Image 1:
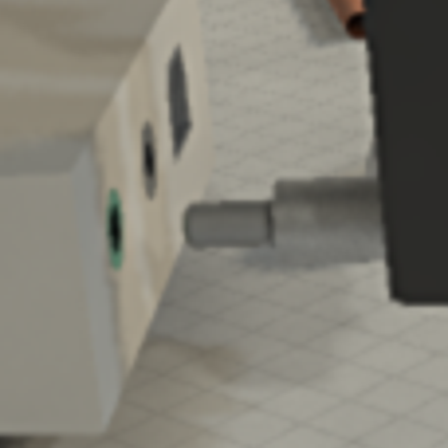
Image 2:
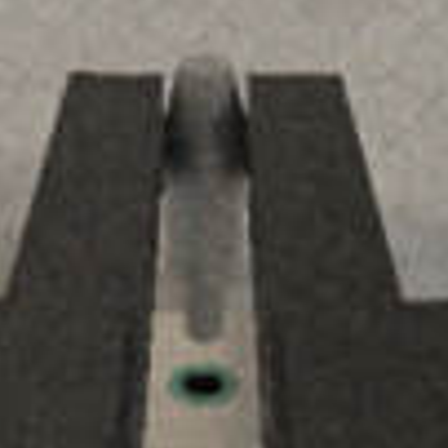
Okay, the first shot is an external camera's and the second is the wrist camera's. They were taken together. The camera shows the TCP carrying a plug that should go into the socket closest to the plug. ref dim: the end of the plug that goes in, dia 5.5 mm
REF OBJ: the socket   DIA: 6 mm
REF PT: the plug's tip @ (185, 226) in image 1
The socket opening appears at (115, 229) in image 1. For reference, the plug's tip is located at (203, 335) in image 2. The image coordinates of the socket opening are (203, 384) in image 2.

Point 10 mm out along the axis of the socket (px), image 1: (198, 225)
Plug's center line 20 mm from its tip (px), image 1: (356, 219)
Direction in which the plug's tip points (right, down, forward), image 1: [-0.96, 0.05, 0.29]
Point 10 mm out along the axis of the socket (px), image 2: (203, 326)
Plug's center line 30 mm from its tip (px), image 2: (204, 136)
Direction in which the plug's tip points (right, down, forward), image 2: [0.01, 0.93, 0.36]
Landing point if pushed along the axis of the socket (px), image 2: (203, 384)
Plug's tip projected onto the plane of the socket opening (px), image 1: (115, 228)
